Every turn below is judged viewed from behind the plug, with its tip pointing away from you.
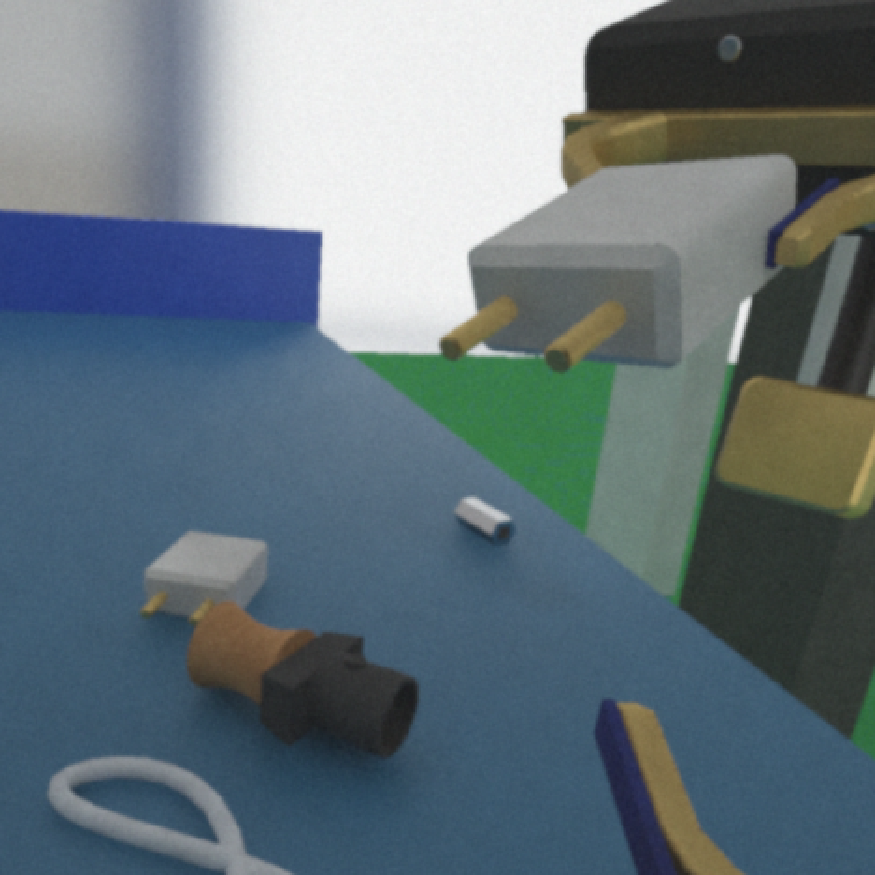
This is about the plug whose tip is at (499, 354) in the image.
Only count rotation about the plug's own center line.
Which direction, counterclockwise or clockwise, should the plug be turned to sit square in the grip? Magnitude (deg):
5° counterclockwise
